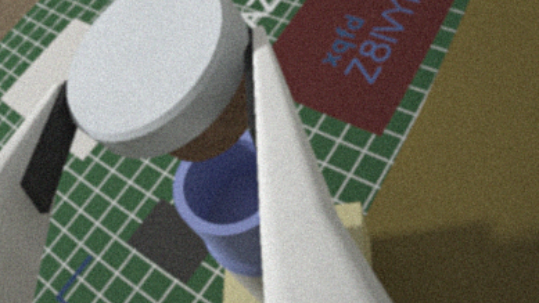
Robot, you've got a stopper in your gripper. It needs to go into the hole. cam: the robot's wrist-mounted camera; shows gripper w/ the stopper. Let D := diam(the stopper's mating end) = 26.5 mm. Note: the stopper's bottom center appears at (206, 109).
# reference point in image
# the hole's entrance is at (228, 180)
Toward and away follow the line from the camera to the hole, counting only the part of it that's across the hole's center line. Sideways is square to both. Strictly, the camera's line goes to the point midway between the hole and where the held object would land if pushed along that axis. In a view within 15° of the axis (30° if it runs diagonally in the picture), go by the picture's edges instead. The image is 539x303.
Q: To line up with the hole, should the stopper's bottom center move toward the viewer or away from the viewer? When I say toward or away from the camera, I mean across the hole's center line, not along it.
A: away
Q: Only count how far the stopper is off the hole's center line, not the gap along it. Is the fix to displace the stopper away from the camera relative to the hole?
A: Yes
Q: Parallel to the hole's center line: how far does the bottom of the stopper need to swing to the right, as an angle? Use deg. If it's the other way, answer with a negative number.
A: -12
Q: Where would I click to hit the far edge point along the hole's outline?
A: (207, 147)
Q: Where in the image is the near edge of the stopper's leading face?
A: (230, 147)
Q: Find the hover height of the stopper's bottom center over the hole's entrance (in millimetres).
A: 45.1 mm
